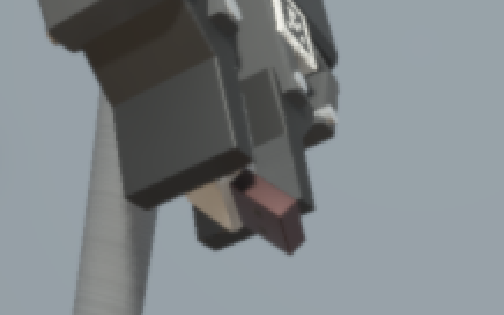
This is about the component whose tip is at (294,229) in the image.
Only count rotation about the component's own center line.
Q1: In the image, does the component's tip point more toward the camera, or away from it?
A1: toward

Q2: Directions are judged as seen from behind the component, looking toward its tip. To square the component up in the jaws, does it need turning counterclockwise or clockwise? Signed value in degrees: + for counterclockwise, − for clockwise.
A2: -22
